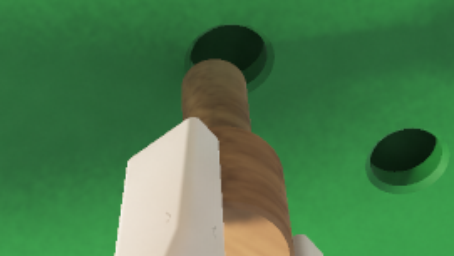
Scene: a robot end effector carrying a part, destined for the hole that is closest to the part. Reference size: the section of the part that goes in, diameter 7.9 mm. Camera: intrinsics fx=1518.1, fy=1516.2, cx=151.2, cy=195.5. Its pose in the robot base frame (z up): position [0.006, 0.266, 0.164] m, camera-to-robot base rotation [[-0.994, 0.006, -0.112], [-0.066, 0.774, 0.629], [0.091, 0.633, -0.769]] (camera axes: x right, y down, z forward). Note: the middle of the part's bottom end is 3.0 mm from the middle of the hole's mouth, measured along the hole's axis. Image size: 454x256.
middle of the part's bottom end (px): (213, 88)
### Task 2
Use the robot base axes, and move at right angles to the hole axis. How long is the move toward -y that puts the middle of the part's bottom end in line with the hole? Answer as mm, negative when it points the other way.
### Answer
2
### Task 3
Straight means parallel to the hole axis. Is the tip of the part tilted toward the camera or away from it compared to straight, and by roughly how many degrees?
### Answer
Away from the camera, 7.8°
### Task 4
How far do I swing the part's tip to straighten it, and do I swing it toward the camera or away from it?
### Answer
7.8°, toward the camera
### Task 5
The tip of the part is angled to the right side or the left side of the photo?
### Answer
It is angled to the right side.
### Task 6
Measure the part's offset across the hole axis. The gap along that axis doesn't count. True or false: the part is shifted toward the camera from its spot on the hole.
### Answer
False
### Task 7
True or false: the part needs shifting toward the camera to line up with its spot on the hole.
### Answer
True
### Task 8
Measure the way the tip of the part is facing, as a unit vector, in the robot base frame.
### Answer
[-0.10, 0.11, -0.99]
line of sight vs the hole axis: 35.3 degrees
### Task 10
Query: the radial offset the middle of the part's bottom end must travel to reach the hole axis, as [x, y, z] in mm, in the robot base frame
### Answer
[-2.1, -1.9, 0.0]
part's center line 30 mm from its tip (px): (223, 225)
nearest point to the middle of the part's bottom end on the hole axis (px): (232, 75)
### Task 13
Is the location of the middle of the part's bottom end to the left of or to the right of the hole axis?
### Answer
left
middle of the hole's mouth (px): (229, 61)
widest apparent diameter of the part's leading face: 65 px
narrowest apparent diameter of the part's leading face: 57 px
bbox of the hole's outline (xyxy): [190, 28, 268, 93]
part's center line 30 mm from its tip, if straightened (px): (248, 251)
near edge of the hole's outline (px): (222, 29)
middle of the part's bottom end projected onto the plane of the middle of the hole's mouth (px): (210, 73)
